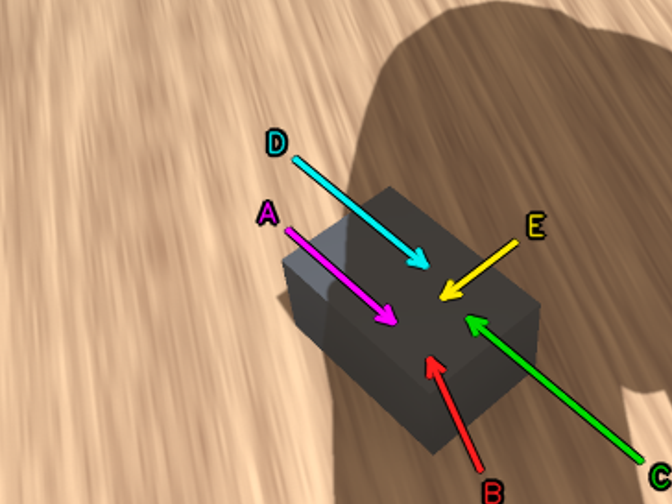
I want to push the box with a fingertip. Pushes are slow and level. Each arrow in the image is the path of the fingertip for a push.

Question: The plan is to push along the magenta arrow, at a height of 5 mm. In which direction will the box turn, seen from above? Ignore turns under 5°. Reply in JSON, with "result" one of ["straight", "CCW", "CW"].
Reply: {"result": "straight"}
